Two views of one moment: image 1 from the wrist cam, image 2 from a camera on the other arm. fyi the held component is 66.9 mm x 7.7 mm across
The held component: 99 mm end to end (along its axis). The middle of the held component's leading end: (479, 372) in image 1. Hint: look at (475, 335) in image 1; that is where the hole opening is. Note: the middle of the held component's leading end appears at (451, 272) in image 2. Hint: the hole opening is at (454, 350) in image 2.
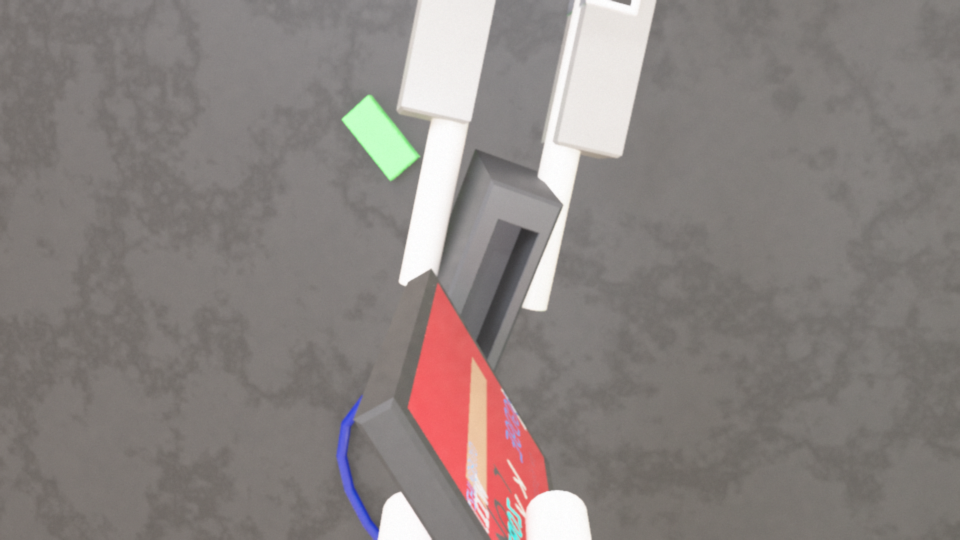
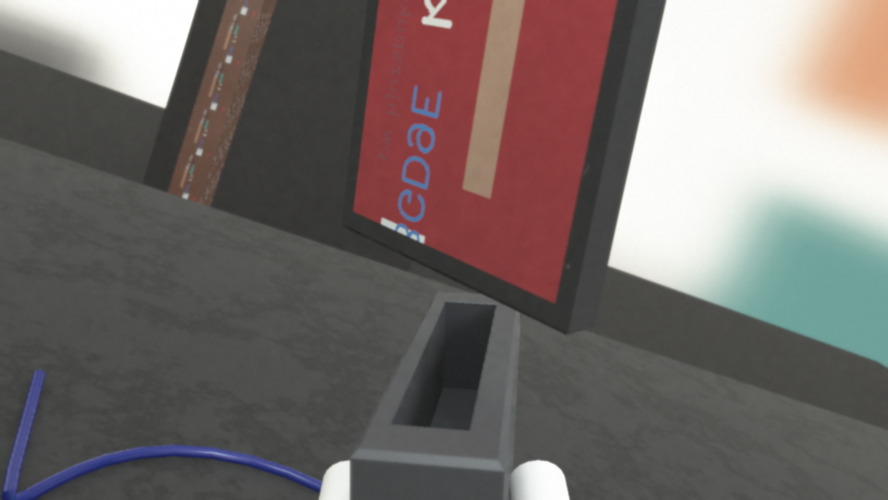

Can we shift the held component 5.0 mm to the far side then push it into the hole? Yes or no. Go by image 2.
No. That move goes the wrong way. Tilt the held component's back end 7° left and 4° to the far side, pivoting on its leading end. Twist it 50° clockwise, as seen from its back end. Move the held component 5.0 mm to the near side. Then guide it straight in.
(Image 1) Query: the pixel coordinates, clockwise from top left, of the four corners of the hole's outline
(498, 219), (538, 233), (453, 442), (415, 431)
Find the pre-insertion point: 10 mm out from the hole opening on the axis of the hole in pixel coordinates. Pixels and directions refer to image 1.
(478, 349)
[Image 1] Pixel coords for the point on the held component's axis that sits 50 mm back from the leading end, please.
(478, 447)
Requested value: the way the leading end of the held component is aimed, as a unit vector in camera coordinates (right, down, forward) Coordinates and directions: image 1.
[0.01, -0.22, 0.98]
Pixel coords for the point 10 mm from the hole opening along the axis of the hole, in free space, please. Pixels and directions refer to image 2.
(456, 303)
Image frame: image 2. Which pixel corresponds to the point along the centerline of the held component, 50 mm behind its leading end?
(492, 21)
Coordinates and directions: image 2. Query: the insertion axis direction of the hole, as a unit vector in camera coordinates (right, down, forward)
[-0.03, 0.98, 0.21]
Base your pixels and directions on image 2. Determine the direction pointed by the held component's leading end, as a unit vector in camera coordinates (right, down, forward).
[-0.15, 0.95, 0.28]
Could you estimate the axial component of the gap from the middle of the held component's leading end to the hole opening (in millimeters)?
15.0 mm
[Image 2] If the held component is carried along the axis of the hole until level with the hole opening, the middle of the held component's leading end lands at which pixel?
(449, 342)
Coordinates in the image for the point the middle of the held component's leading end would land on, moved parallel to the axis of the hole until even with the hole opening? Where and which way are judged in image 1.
(475, 351)
